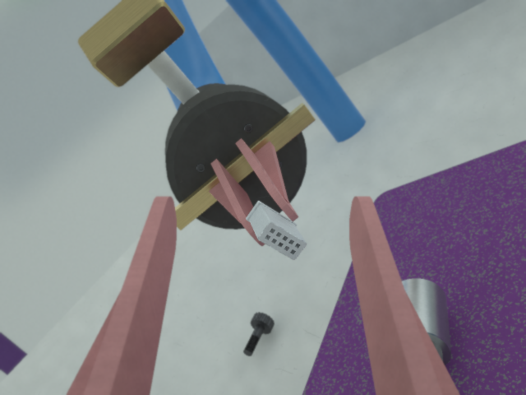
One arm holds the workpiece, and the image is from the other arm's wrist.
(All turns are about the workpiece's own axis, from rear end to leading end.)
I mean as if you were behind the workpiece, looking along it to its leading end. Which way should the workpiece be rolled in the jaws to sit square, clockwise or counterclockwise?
Counterclockwise
